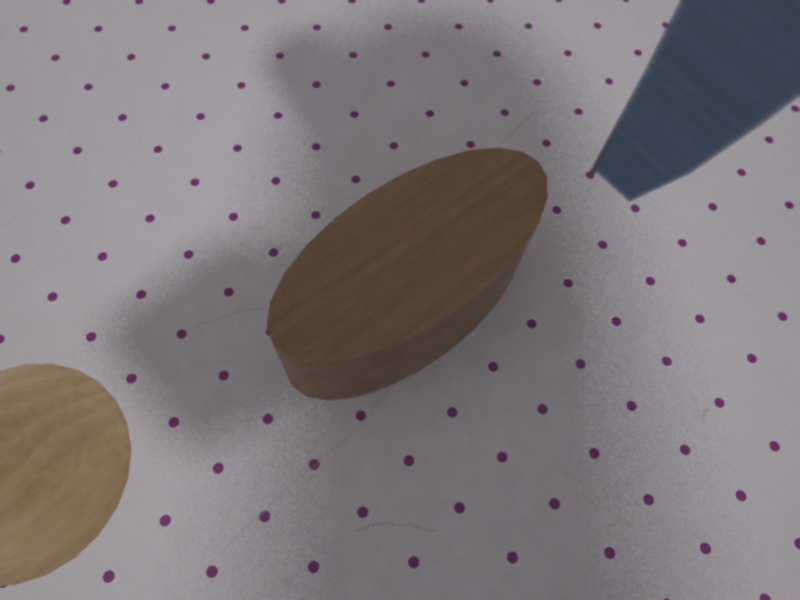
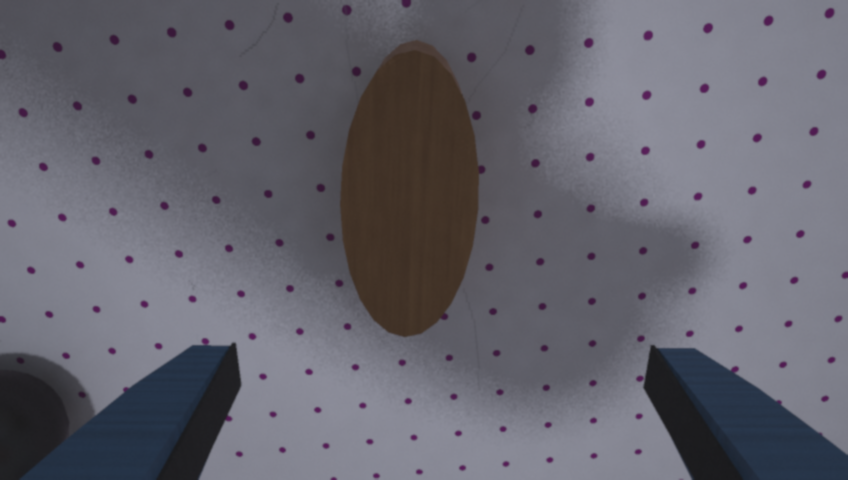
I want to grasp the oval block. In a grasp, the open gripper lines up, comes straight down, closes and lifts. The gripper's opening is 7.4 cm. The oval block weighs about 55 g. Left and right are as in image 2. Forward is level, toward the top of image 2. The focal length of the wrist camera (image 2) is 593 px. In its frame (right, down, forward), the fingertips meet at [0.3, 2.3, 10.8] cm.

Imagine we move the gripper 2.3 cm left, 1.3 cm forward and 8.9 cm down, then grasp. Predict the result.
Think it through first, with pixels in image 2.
Open fingertips: [243, 166] and [479, 167]
Their height above the table: 1.2 cm
Way in: clear.
The fingers overlap it by 2.5 cm from their tips.
Width at the pads: 3.8 cm
Once gripped, the pads press on it head-on.
Weight: about 55 g
Center of mass: [410, 187], 0.5 cm horizontally from the middle of where it's gripped
The pads can hold that.
Answer: It's held firmly, and lifts cleanly.

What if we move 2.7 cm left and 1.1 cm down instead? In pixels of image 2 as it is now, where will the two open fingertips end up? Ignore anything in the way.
[120, 332] and [492, 334]

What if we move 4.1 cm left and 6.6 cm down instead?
[162, 230] and [422, 232]
